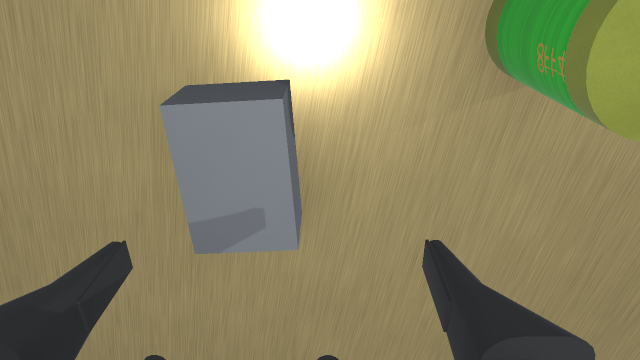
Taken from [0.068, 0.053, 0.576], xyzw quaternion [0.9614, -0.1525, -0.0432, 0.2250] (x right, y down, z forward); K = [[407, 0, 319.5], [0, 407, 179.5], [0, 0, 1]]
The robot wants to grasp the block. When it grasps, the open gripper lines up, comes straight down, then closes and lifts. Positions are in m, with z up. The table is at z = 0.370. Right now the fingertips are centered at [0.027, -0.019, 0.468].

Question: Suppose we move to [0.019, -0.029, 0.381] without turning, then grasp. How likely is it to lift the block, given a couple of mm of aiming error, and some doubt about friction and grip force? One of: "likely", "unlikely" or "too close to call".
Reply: too close to call

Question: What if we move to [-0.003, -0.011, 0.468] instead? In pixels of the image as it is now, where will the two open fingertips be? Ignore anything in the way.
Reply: [38, 258] and [328, 256]

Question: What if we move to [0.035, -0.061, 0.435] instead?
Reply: [225, 278] and [444, 277]
